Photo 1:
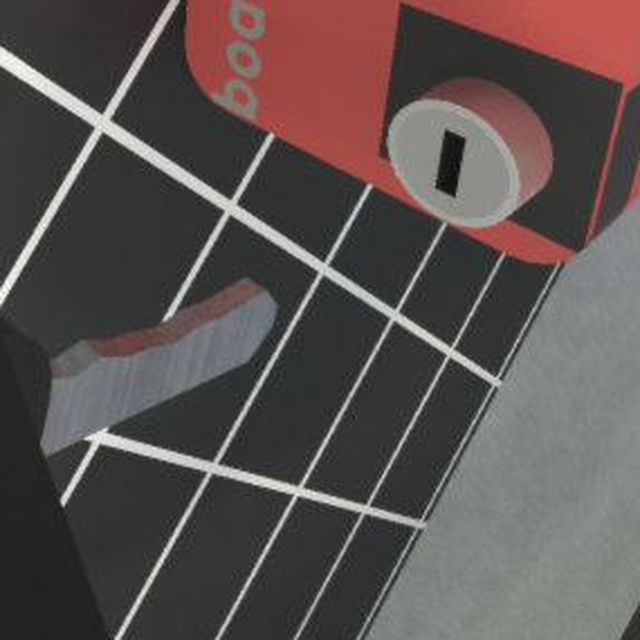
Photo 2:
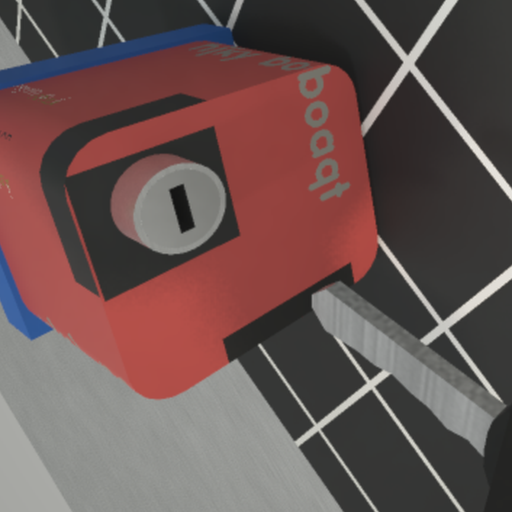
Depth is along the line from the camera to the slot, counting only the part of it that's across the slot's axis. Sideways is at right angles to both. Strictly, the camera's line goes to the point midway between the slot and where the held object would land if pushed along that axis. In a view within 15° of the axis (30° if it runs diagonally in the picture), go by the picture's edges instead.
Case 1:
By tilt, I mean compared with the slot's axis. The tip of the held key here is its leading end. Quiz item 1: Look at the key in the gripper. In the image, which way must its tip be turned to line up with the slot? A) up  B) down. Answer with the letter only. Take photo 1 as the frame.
A
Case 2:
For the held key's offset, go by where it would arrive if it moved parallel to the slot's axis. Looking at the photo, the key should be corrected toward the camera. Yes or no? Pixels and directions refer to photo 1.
No
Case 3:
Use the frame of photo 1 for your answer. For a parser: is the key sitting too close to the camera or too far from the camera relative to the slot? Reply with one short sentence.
It is too close to the camera.
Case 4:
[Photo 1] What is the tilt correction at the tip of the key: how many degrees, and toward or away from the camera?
13° toward the camera
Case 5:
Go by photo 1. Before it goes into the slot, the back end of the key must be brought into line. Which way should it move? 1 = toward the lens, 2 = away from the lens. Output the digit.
2
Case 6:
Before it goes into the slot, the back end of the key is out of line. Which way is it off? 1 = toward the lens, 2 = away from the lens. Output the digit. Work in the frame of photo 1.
1
